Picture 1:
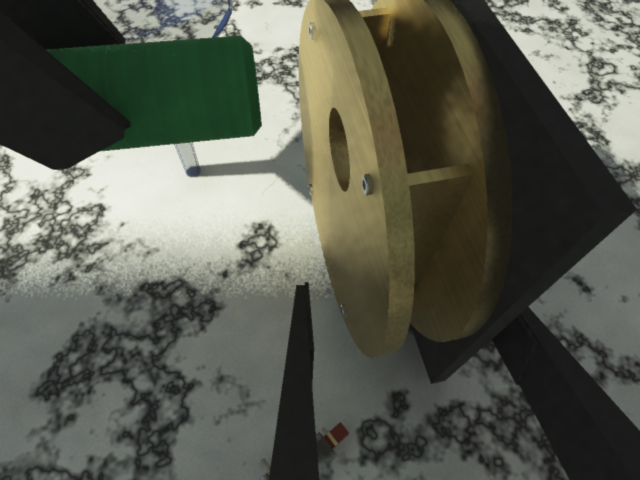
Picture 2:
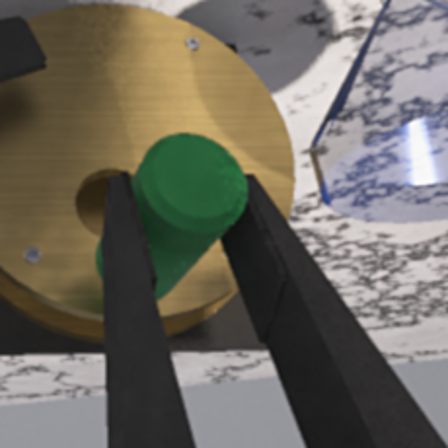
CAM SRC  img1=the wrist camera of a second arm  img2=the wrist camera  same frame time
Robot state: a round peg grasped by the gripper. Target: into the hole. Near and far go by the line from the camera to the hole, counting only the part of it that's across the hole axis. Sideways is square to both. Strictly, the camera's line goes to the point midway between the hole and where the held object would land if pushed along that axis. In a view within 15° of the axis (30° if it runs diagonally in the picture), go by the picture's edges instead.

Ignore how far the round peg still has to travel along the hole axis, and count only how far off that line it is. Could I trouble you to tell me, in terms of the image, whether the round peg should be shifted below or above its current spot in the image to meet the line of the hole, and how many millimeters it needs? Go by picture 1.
Below, 17.1 mm
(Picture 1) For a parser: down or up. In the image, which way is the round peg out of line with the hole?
up
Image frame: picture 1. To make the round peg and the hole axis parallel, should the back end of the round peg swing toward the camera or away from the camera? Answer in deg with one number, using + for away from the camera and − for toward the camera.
-2
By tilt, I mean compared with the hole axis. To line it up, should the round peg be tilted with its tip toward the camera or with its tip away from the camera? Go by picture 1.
Tilt it 2° with its tip away from the camera.
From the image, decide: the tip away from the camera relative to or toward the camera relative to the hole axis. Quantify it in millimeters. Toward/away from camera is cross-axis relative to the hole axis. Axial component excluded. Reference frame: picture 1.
Toward, 17.1 mm
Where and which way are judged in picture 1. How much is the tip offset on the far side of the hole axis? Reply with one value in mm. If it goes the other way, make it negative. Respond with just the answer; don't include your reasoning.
-17.1
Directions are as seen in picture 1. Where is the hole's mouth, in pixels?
(338, 150)
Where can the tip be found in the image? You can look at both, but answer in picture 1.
(257, 86)
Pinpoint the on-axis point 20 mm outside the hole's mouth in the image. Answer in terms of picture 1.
(264, 162)
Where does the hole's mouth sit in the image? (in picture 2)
(114, 204)
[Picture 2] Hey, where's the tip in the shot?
(135, 263)
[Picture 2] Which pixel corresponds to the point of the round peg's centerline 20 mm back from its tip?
(157, 233)
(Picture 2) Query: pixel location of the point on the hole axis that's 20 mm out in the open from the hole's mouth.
(126, 171)
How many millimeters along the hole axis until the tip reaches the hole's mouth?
19.5 mm
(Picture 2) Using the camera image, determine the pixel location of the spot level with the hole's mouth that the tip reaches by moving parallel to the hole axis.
(122, 289)
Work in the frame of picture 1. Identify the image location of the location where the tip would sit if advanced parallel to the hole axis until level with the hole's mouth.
(345, 74)
